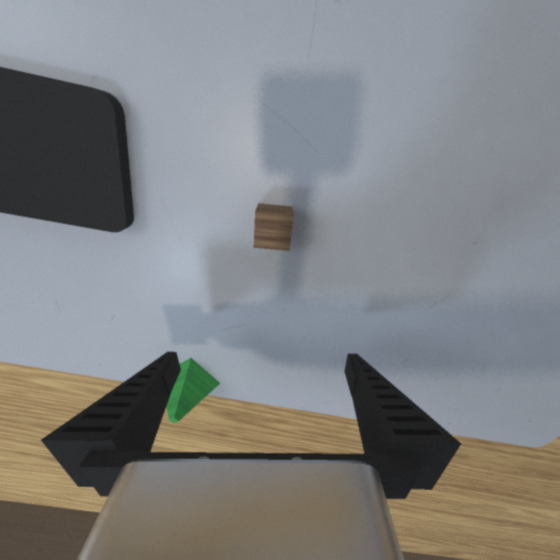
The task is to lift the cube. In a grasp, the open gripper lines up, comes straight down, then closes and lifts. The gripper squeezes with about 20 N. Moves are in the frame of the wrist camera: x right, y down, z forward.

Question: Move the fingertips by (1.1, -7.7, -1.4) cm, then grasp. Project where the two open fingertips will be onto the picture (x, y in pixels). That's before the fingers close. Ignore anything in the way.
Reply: (189, 230) and (373, 232)

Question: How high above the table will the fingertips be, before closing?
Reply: 1.6 cm

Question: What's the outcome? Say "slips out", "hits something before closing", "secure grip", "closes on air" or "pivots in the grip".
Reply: secure grip

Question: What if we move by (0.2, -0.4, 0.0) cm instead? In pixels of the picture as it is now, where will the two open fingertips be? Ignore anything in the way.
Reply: (181, 354) and (348, 356)

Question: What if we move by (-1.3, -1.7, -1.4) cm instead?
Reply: (144, 339) and (328, 341)
